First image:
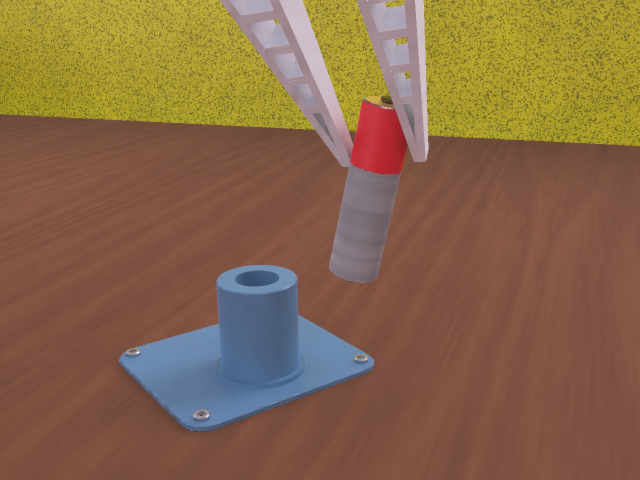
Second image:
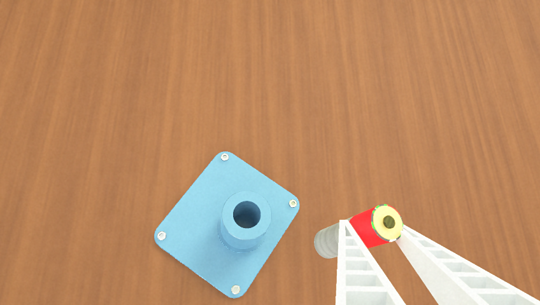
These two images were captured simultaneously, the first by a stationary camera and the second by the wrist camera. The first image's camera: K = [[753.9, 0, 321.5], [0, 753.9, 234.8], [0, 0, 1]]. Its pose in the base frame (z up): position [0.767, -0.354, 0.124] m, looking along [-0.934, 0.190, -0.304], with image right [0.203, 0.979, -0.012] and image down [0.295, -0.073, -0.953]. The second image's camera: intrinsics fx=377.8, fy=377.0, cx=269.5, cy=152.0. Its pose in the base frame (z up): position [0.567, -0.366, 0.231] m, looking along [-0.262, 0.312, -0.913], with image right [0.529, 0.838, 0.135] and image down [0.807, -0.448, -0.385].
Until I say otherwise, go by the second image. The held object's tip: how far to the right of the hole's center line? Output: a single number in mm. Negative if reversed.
38.7
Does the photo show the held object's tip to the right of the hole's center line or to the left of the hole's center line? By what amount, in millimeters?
Right, 38.7 mm
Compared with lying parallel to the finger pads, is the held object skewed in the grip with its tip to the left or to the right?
Left
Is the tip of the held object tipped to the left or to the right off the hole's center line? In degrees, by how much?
Left, 12 deg
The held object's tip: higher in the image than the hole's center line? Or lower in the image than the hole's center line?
Lower
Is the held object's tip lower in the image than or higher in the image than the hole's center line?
Lower
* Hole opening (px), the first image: (257, 278)
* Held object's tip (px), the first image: (353, 272)
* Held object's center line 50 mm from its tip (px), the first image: (389, 102)
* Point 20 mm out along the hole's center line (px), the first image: (254, 220)
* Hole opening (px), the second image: (247, 214)
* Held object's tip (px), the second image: (326, 243)
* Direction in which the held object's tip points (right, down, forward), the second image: [-0.33, 0.37, 0.87]
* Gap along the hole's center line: 12.5 mm
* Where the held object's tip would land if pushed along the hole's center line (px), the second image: (320, 247)
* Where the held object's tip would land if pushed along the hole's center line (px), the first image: (353, 312)
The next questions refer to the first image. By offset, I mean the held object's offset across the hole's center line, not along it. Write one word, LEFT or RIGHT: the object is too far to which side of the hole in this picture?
RIGHT
